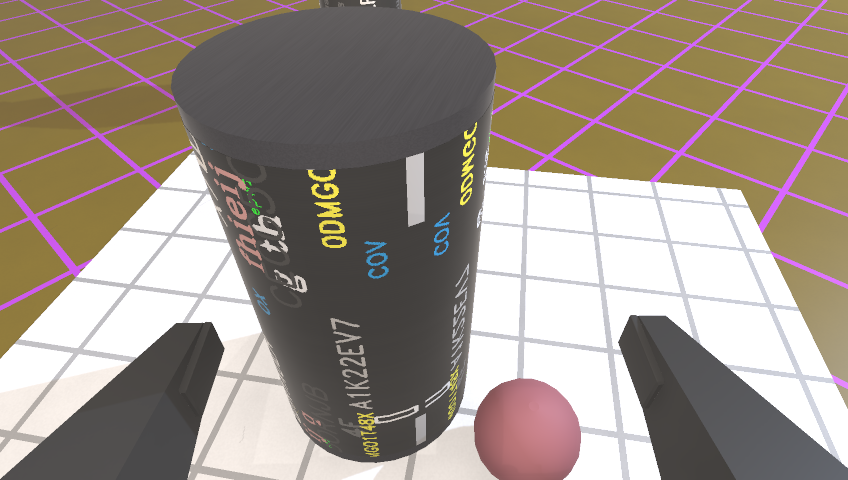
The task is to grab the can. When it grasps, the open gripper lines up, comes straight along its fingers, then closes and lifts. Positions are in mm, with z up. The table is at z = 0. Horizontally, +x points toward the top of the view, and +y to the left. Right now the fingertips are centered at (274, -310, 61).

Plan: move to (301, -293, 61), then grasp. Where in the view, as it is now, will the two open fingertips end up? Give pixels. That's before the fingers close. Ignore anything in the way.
(190, 261) and (540, 255)

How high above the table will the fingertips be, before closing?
61 mm

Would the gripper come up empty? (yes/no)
no
